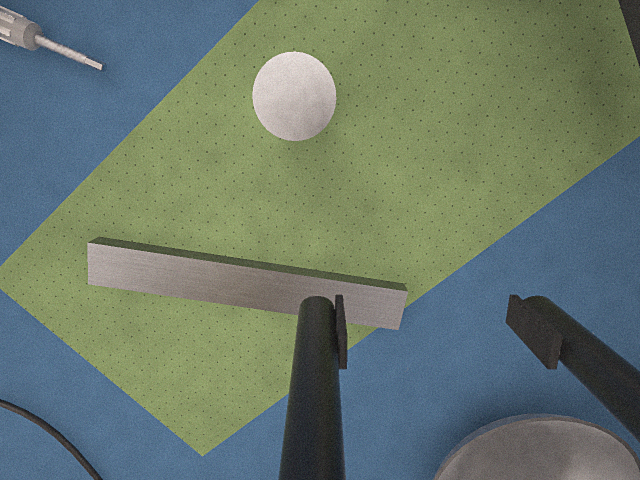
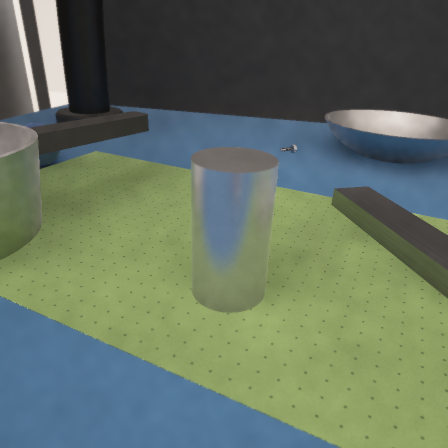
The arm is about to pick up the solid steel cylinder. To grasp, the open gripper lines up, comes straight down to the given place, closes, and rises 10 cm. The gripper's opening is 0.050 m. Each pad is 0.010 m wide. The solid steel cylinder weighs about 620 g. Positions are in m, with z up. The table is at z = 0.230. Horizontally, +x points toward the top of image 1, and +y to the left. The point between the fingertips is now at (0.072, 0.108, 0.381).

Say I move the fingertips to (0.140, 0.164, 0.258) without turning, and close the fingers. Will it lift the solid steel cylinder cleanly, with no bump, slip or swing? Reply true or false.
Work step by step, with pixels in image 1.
Open fingertips: (232, 94) and (322, 93)
Their height above the table: 0.028 m
Way in: a finger hits the solid steel cylinder at (326, 77).
Answer: false

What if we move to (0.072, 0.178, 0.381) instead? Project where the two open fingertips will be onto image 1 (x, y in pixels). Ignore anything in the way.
(112, 307) and (274, 307)

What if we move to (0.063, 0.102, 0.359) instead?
(353, 301) and (489, 301)

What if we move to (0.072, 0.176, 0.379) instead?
(123, 305) and (284, 304)

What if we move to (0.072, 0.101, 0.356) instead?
(358, 276) and (494, 275)

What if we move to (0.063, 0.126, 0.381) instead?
(283, 333) and (444, 333)

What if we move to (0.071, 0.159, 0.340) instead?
(211, 263) and (333, 263)

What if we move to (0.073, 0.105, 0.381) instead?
(350, 305) and (515, 305)
